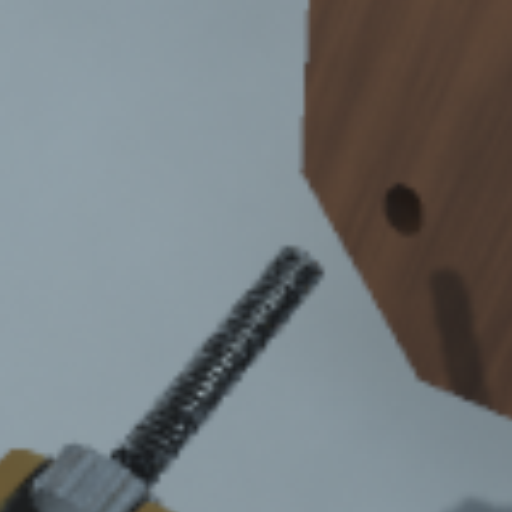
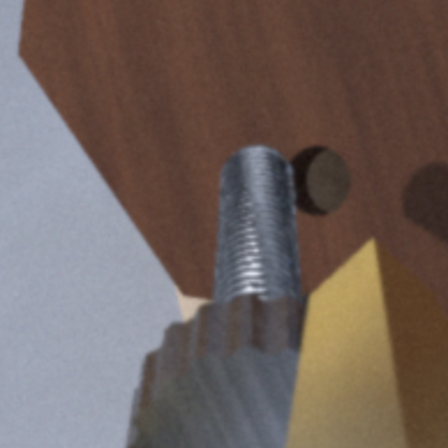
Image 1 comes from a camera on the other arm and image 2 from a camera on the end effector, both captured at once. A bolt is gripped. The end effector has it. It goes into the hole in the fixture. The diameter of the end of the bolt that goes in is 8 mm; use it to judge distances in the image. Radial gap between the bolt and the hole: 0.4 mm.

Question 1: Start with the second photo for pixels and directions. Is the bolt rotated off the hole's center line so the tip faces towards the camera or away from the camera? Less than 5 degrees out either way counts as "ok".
away
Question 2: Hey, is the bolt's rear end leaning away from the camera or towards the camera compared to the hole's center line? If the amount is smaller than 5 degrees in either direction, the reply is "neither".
towards
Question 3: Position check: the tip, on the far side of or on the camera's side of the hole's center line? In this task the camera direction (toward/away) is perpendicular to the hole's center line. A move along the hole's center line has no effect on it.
camera's side
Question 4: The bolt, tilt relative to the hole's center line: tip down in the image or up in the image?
up
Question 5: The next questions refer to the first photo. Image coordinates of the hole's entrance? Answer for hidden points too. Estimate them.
[403, 210]
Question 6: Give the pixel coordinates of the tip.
[303, 262]
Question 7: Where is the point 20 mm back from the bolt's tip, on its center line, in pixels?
[224, 358]
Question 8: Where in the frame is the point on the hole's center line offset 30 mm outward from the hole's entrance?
[272, 256]
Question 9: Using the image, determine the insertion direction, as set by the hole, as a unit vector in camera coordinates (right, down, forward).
[0.58, -0.19, 0.79]
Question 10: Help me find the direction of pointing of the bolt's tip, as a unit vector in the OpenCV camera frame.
[0.50, -0.68, 0.54]
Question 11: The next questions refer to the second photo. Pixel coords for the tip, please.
[256, 177]
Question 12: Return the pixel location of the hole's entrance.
[317, 180]
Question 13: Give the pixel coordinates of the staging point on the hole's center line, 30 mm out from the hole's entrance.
[216, 181]
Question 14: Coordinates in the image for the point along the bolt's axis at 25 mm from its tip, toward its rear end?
[257, 286]
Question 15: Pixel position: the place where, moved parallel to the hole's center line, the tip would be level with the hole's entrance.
[338, 177]
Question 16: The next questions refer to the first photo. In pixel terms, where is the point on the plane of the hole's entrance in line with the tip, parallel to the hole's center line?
[414, 222]
